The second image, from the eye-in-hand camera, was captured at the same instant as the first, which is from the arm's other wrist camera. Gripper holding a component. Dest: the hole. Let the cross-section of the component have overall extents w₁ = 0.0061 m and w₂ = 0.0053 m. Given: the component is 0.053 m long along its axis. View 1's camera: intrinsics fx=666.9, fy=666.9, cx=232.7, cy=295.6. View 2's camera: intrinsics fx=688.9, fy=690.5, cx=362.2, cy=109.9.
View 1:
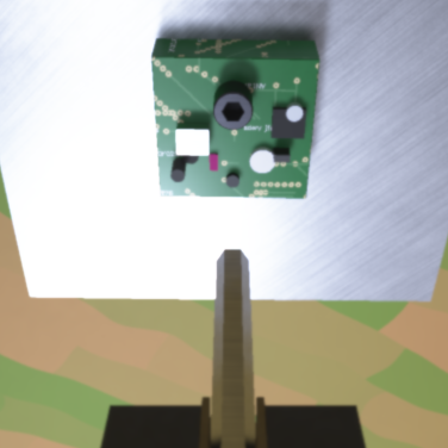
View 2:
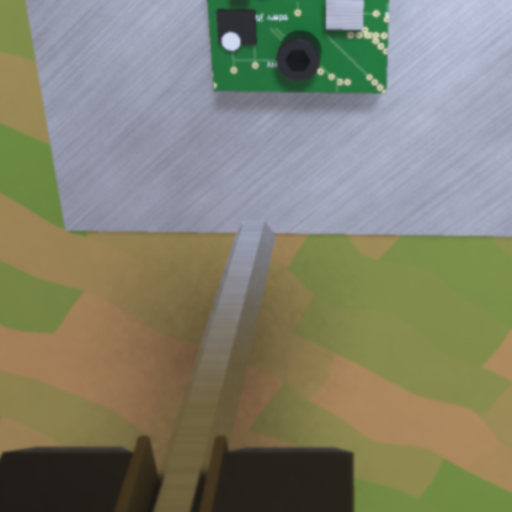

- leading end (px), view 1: (232, 259)
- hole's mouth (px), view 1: (233, 111)
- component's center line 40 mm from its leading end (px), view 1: (233, 432)
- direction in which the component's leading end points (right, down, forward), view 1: [0.00, -0.63, 0.78]
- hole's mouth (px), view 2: (297, 60)
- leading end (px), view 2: (255, 234)
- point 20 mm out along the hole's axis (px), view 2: (289, 89)
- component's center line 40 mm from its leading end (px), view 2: (194, 462)
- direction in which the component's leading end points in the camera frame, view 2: [0.00, -0.38, 0.93]
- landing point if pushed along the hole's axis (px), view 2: (298, 74)
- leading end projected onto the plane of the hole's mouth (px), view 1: (233, 99)

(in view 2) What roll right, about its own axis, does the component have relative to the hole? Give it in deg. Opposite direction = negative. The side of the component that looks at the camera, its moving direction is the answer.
-1

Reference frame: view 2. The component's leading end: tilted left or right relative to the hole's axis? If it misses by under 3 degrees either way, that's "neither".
neither

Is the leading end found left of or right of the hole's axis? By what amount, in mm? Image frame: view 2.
right, 0.9 mm

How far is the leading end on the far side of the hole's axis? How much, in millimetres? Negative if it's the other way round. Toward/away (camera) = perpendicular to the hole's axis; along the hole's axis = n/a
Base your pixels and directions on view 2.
3.4

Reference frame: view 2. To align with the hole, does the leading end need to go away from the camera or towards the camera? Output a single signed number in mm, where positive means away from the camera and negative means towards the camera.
-3.4
